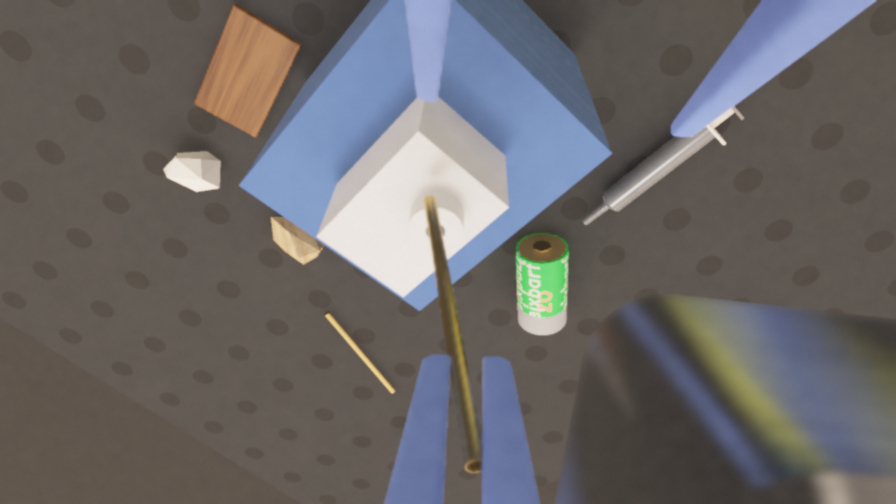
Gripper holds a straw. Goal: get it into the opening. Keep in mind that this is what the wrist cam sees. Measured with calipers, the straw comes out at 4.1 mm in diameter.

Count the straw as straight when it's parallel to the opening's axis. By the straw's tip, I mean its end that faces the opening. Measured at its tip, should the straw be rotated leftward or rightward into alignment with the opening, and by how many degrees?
Rightward, 9°
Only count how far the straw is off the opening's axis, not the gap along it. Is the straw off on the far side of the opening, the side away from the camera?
No
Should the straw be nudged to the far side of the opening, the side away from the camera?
Yes
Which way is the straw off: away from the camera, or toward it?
toward
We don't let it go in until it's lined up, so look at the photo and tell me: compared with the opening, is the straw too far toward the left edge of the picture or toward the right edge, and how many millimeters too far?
Toward the left edge, 3 mm
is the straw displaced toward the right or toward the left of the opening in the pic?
toward the left
